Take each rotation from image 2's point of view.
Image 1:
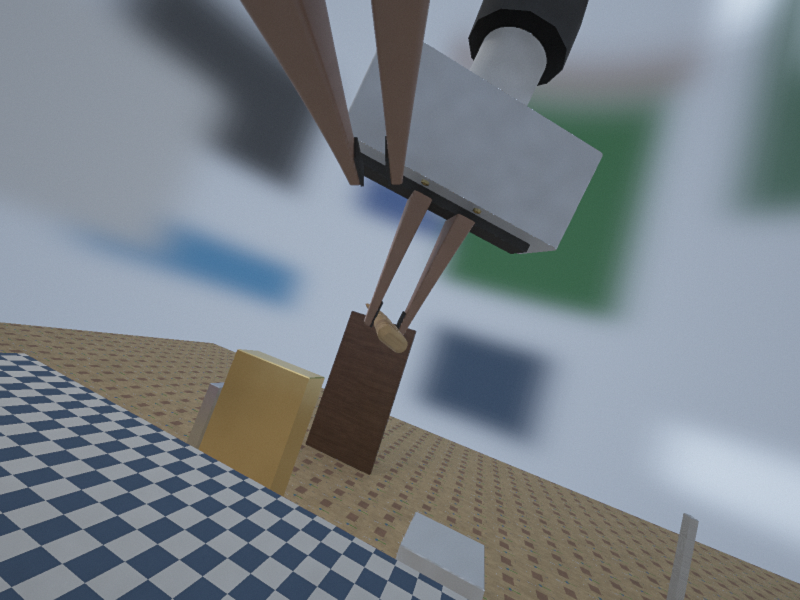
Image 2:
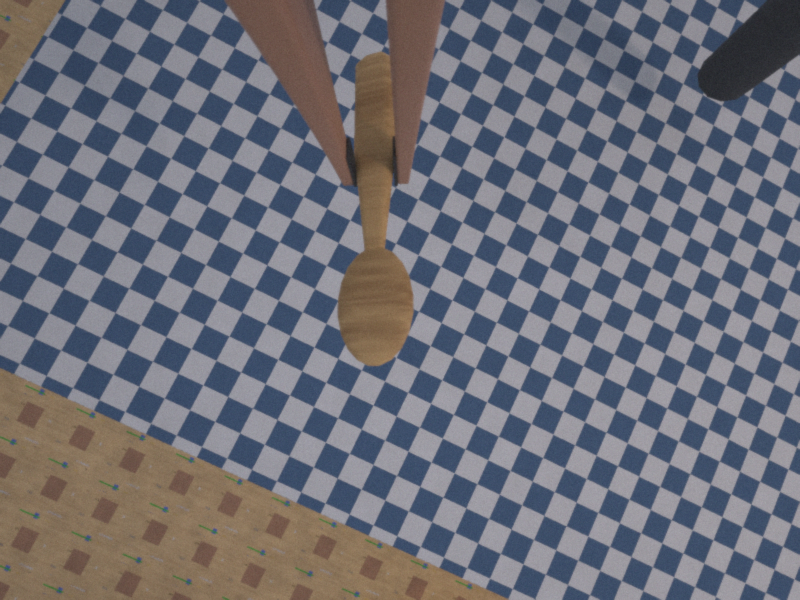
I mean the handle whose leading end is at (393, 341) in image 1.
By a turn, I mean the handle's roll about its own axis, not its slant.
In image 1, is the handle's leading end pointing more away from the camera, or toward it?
Toward
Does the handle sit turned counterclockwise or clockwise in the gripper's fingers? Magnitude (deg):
Counterclockwise, 14°
